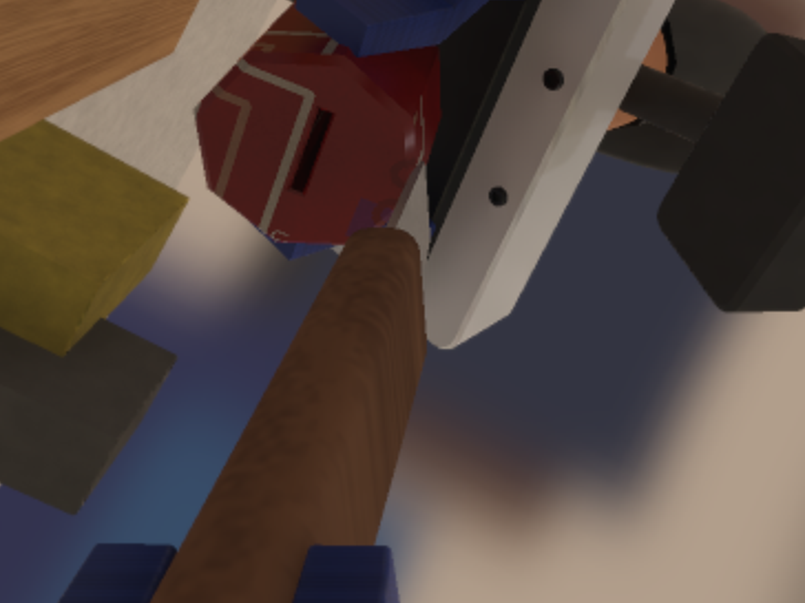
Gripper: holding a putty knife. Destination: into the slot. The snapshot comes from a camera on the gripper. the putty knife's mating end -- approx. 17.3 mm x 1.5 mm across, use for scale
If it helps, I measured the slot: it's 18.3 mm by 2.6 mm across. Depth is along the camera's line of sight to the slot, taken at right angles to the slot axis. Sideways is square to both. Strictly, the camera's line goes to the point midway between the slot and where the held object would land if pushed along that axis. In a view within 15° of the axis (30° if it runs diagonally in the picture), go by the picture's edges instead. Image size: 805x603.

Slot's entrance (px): x=310, y=153
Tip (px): x=425, y=200
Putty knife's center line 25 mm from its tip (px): x=401, y=263
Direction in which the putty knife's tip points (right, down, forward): [0.02, -0.37, 0.93]
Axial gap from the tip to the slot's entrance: 2.8 mm
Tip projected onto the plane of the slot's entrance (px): x=427, y=193
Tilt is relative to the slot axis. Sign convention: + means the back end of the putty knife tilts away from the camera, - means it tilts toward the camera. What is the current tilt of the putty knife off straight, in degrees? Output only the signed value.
-6.4
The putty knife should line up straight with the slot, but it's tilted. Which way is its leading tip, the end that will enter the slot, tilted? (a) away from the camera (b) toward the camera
a
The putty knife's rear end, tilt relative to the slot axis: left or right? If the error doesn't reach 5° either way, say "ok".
ok
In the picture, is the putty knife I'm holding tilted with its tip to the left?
No
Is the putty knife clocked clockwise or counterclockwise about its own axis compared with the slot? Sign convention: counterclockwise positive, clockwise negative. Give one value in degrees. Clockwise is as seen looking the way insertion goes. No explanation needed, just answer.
25.7
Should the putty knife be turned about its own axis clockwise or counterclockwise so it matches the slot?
Clockwise
